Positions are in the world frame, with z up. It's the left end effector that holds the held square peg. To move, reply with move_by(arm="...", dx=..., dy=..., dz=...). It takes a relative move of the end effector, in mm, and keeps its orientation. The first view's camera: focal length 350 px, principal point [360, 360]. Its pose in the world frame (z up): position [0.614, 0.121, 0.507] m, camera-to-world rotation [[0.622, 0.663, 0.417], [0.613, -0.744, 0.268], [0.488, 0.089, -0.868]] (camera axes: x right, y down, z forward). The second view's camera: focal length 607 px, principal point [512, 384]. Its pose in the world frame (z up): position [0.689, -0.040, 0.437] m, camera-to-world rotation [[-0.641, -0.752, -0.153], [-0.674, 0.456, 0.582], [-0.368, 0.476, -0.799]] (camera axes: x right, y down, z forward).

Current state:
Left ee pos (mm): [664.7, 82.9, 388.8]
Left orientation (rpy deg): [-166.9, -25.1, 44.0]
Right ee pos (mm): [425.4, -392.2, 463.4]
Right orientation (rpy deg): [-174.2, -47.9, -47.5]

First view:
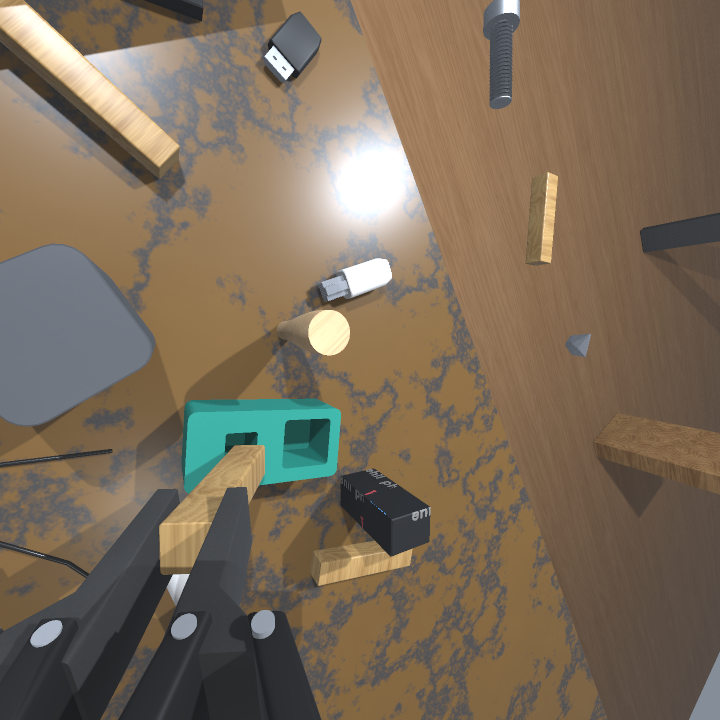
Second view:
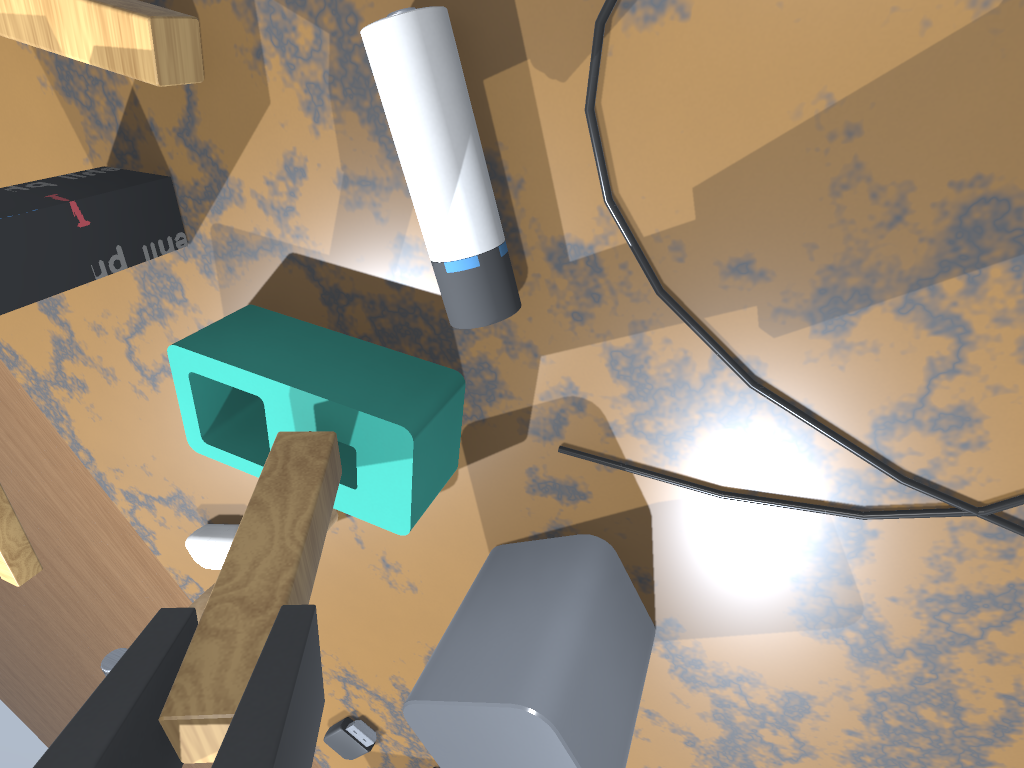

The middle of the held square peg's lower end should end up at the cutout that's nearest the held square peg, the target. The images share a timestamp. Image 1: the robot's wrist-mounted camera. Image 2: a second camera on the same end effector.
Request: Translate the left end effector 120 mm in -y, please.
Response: move_by(arm="left", dx=0.0, dy=-120.0, dz=0.0)

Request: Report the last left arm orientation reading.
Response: [-166.9, -25.1, 44.0]
